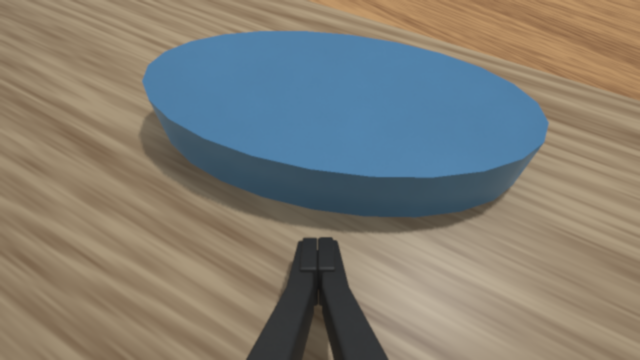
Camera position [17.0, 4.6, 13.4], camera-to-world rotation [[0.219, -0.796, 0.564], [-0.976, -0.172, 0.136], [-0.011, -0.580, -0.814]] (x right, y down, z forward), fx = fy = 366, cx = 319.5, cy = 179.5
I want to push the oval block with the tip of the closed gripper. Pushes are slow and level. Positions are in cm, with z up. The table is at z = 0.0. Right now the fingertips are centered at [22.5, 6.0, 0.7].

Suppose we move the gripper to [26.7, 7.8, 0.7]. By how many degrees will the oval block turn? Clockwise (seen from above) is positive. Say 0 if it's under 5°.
10

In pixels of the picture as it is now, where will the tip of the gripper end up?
[300, 158]

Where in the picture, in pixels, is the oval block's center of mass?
[332, 115]

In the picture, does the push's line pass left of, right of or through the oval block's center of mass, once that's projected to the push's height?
Left of it
